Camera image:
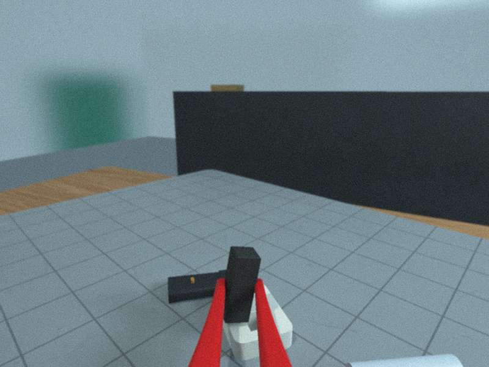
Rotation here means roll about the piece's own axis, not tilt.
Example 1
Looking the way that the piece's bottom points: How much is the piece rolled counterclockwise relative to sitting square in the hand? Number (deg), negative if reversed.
16
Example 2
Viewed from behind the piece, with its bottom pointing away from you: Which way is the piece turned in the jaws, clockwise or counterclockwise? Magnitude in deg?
Counterclockwise, 16°
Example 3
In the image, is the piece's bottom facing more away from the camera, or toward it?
Away
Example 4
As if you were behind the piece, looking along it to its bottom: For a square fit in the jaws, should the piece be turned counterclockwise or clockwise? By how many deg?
Clockwise, 16°
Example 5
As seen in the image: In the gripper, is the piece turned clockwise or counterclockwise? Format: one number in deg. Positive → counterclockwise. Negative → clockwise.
16
